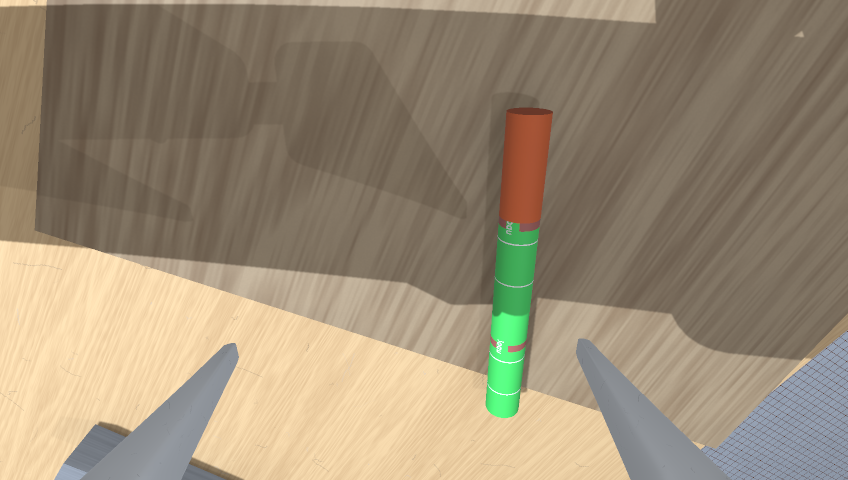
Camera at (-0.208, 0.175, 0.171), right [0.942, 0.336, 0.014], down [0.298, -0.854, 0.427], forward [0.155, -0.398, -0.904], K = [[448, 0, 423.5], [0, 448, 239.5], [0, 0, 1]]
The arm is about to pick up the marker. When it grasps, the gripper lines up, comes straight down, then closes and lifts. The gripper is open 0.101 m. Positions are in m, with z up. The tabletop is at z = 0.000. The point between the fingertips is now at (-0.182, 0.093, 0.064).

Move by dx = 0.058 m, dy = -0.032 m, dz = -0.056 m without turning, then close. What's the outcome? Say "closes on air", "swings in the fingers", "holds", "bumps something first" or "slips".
holds

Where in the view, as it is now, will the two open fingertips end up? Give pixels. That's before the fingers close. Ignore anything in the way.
(397, 356) and (616, 353)
